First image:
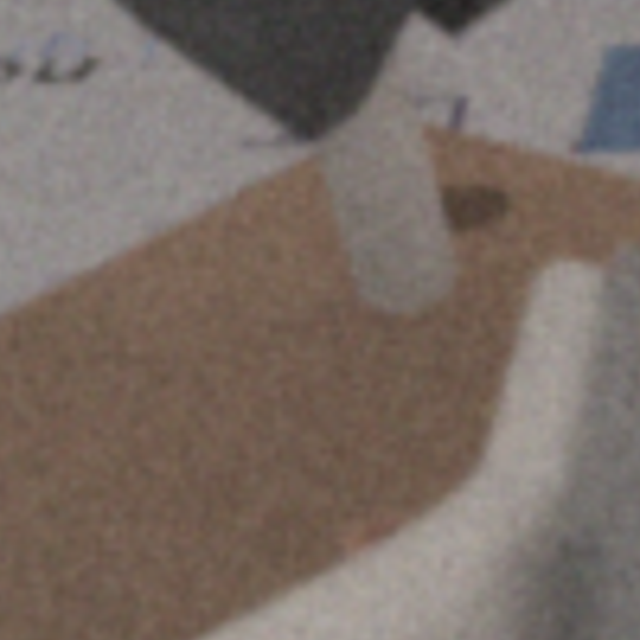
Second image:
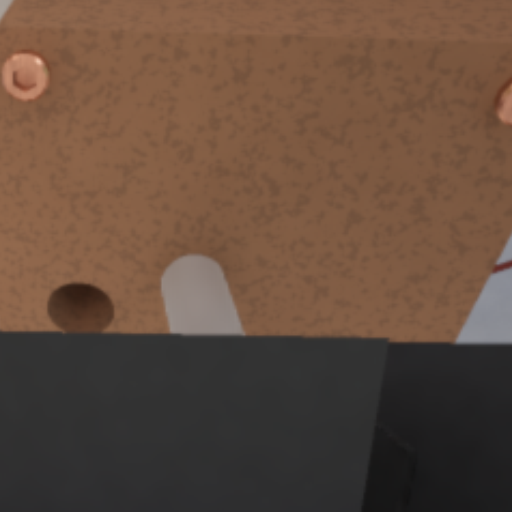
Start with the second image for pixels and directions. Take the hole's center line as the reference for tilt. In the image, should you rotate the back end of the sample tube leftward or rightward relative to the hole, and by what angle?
Leftward, 9°
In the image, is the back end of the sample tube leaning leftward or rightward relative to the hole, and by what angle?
Rightward, 9°
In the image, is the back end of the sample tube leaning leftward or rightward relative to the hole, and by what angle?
Rightward, 9°
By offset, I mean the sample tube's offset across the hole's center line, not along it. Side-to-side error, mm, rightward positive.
15 mm
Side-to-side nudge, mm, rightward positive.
-15 mm
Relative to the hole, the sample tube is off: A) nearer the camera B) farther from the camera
A
